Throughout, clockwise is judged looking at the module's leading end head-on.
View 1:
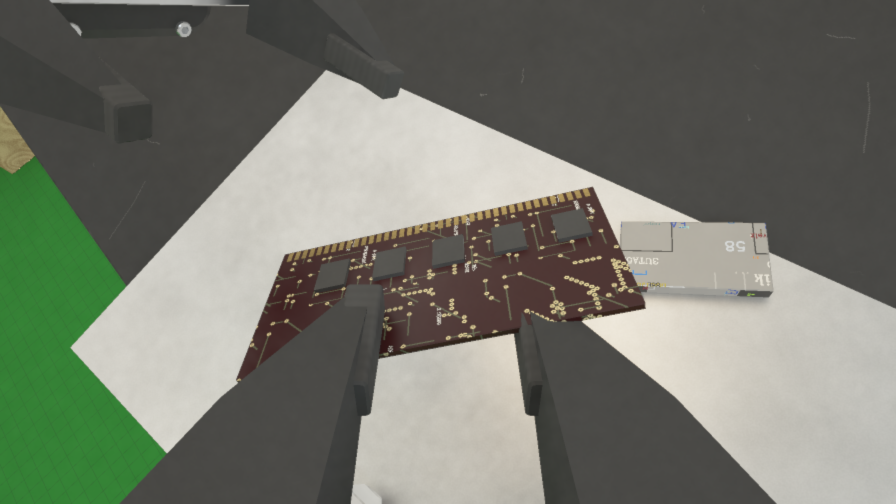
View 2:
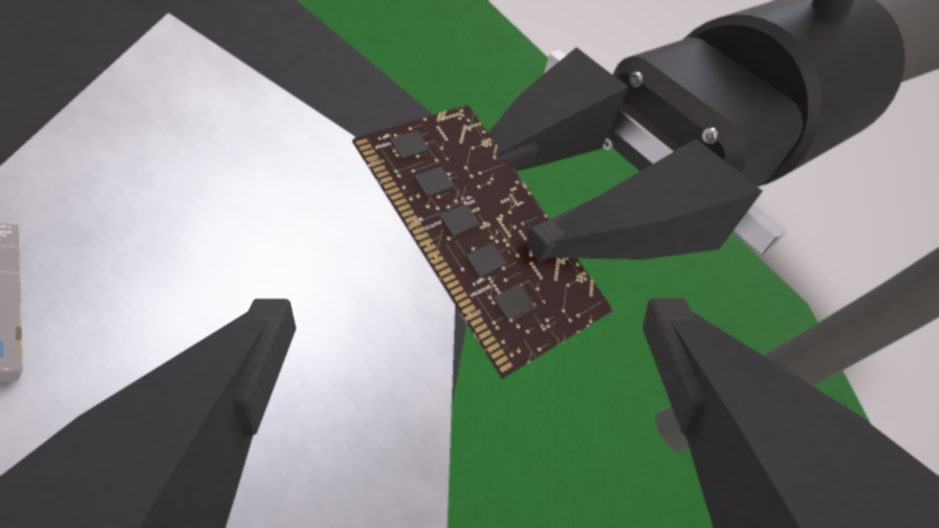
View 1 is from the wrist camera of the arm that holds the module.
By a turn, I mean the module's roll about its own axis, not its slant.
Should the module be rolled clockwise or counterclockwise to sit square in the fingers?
counterclockwise
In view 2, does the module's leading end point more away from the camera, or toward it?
toward
